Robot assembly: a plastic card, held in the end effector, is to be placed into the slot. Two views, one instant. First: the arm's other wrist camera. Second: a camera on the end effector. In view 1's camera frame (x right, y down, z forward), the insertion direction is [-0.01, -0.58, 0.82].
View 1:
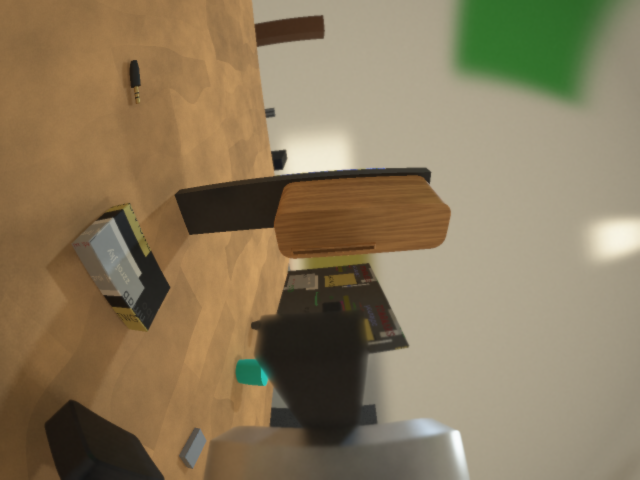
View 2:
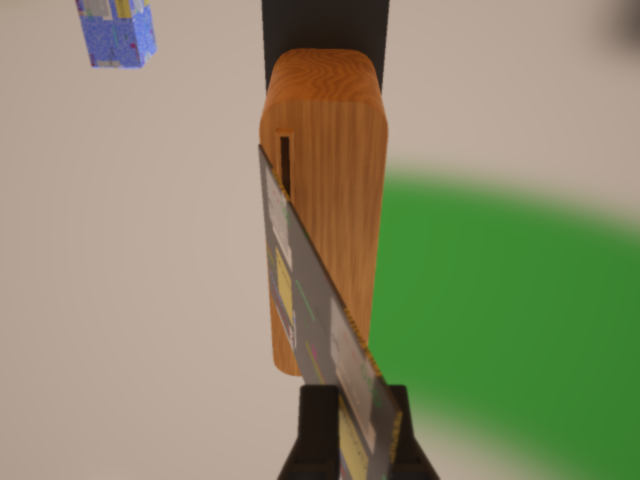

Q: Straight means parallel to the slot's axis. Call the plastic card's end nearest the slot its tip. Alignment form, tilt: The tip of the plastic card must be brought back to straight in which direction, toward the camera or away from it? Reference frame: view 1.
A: The tip must be brought back 19.2° toward the camera.
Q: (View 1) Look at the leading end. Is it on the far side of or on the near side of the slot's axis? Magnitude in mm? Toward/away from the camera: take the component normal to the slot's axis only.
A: Far side, 5.6 mm
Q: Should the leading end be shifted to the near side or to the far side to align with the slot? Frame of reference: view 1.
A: Near side
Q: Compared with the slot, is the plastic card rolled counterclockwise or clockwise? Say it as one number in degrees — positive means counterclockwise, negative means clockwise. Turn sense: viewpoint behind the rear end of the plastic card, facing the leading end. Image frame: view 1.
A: 1.1
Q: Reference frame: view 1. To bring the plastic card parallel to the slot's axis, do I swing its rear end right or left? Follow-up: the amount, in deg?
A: Left, 1.4°
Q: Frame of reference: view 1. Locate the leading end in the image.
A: (328, 267)
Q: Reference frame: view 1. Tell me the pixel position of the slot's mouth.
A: (333, 250)
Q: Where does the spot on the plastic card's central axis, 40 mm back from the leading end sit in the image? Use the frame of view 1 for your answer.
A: (331, 296)
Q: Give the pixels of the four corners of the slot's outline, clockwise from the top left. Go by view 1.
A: (292, 251), (374, 245), (374, 248), (293, 254)
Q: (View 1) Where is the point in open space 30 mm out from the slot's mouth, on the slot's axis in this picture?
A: (336, 281)
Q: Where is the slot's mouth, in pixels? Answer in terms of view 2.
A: (287, 216)
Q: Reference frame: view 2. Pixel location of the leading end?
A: (265, 224)
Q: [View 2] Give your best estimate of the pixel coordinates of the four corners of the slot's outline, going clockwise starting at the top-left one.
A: (280, 136), (289, 136), (292, 281), (285, 281)
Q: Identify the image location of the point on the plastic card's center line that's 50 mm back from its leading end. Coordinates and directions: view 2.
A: (319, 349)
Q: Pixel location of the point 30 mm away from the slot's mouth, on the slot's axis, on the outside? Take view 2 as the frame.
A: (280, 277)
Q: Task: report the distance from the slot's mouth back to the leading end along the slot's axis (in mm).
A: 11.1 mm
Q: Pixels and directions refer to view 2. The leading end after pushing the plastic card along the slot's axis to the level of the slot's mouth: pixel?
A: (269, 204)
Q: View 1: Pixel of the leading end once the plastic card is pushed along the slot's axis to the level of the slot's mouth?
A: (328, 257)
